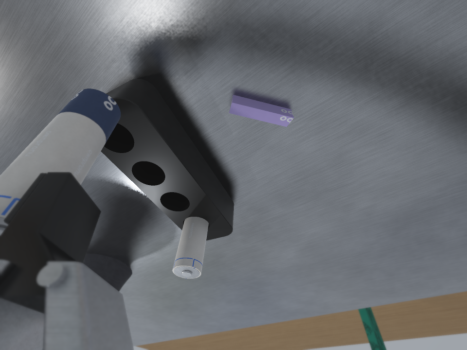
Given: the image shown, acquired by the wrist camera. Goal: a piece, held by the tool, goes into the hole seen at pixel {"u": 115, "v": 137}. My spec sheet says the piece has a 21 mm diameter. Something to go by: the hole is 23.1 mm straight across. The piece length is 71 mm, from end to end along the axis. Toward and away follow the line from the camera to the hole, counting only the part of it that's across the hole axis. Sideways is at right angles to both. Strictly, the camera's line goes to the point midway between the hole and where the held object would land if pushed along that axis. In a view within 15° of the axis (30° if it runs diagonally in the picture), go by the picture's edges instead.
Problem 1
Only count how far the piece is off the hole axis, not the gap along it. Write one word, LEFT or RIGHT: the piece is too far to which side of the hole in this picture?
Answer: LEFT
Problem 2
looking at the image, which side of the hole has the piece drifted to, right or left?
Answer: left
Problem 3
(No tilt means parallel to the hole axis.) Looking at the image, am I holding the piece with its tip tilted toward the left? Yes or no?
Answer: Yes
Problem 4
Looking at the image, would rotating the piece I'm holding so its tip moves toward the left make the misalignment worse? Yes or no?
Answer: Yes
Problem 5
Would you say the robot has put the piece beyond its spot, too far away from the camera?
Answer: No
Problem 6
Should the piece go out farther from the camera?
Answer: Yes
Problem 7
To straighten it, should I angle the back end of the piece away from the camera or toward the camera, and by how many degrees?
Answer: Toward the camera, 2 degrees
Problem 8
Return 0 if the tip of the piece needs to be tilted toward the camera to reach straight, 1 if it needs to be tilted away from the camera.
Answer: 1
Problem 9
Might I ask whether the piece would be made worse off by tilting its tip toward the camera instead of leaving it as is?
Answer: Yes
